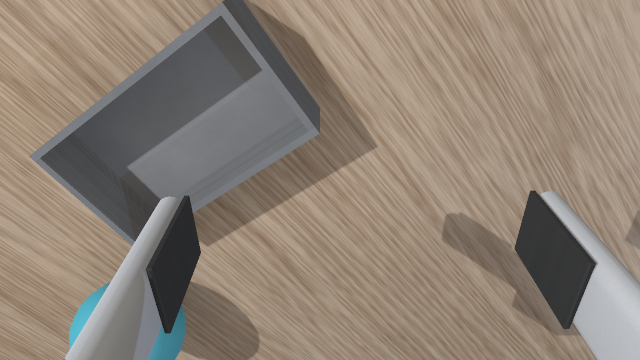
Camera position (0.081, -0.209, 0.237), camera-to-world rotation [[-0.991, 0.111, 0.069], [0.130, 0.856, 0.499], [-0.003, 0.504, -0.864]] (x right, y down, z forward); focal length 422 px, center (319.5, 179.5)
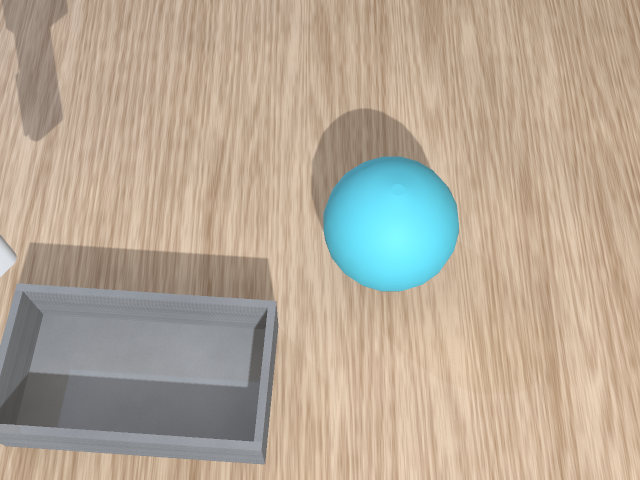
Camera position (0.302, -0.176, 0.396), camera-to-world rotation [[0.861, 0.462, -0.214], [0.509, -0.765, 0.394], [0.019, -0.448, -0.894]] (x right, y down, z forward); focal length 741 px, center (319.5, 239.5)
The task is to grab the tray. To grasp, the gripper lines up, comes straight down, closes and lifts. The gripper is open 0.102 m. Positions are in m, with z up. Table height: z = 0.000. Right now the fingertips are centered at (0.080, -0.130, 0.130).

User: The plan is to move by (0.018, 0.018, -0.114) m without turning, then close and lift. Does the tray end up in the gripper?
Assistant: Yes.

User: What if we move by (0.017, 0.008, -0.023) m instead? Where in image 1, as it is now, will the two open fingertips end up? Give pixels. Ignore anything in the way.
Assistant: (173, 209) and (446, 205)
